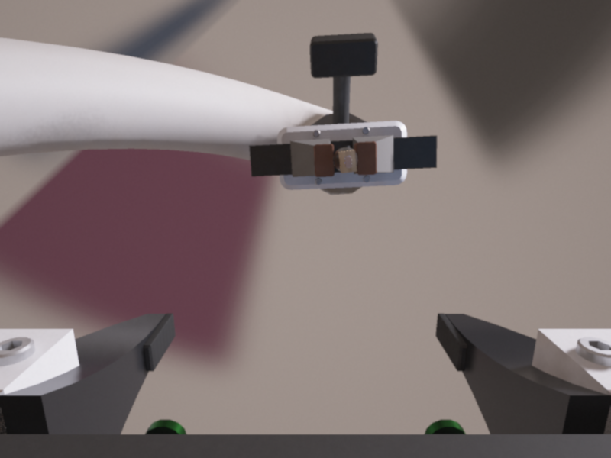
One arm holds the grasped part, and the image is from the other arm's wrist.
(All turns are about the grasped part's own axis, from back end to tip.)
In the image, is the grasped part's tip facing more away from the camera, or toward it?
toward

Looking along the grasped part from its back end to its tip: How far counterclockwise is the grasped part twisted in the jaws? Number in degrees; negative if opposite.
-4

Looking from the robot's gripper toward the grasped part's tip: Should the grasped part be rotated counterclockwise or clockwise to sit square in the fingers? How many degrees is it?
counterclockwise, 4 deg
